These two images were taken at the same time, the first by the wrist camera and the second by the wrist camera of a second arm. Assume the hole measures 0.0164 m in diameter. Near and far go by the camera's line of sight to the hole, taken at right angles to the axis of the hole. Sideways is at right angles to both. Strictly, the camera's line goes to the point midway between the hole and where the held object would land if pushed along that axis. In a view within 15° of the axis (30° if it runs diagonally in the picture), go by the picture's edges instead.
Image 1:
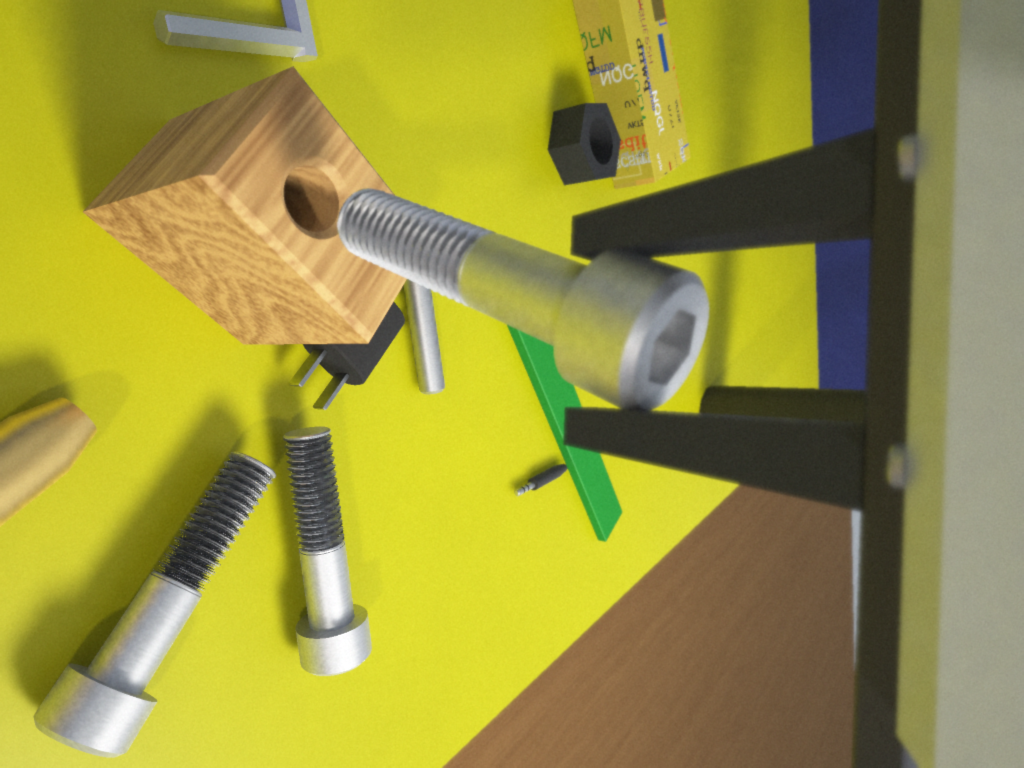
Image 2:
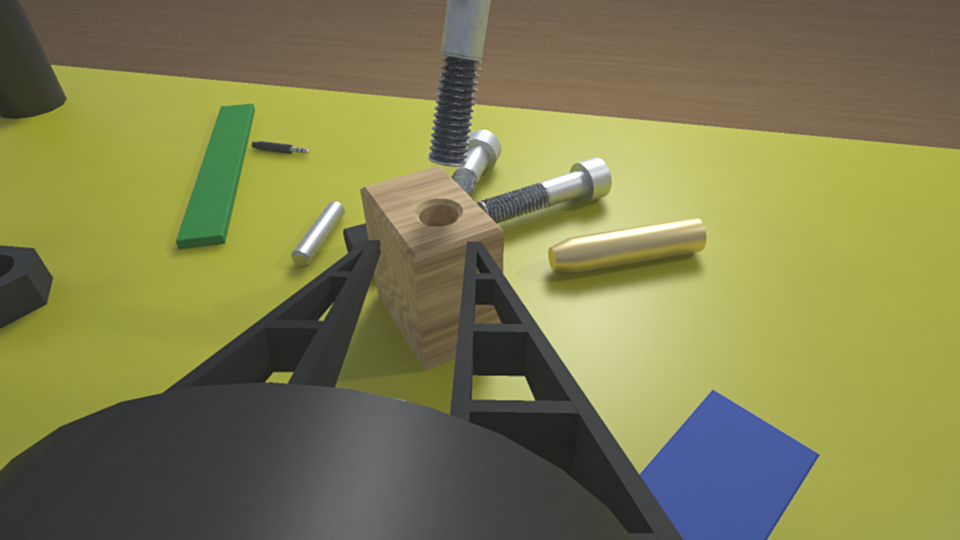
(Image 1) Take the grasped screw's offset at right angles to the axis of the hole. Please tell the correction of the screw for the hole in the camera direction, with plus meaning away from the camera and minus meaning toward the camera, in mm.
+3 mm
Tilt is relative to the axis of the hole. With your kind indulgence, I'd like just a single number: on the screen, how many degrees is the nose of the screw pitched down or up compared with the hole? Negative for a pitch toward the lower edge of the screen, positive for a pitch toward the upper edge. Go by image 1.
+19°
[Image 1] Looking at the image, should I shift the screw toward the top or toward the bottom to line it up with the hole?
Shift it toward the top of the image.
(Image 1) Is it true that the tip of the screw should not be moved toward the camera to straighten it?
No
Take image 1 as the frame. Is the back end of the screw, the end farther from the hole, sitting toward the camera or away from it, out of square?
Toward the camera
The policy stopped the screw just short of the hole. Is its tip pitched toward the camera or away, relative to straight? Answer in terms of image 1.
Its tip is pitched away from the camera.
